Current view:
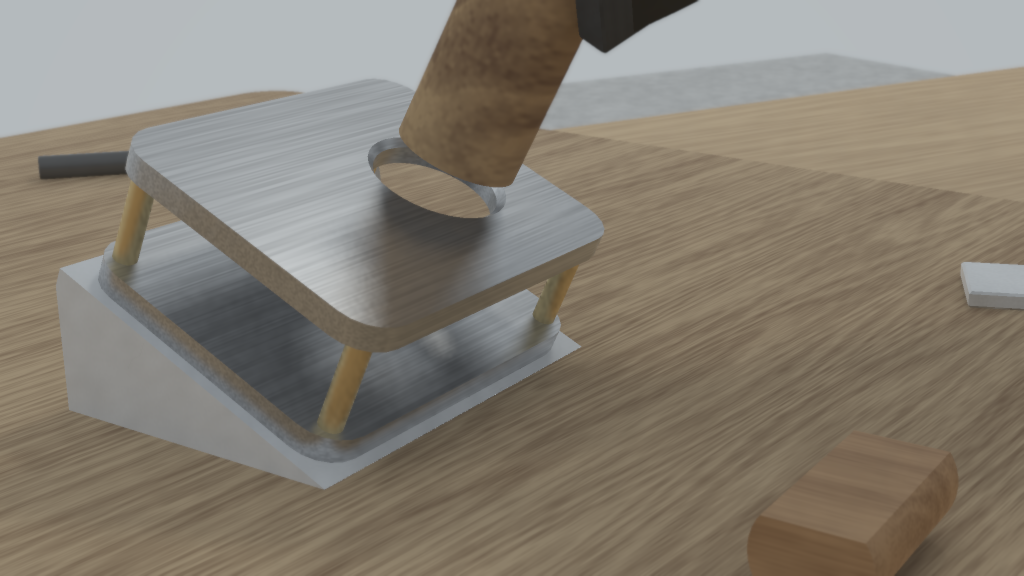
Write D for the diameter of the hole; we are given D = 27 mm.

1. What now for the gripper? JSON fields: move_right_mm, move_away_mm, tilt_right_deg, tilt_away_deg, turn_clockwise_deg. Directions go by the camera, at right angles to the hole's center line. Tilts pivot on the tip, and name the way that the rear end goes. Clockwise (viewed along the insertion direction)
{"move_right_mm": -2.1, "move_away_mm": 2.0, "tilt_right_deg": -4, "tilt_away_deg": -7, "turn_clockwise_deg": 0}

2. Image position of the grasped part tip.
(456, 154)

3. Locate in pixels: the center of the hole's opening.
(437, 176)

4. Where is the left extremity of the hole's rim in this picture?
(376, 152)

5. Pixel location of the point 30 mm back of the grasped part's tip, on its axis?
(518, 21)

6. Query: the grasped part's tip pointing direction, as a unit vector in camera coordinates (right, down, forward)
[-0.42, 0.82, 0.39]

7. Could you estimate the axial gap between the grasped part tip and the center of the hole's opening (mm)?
7.3 mm

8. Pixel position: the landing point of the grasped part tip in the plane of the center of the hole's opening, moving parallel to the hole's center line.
(445, 184)

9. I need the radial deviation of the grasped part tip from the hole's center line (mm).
2.8 mm
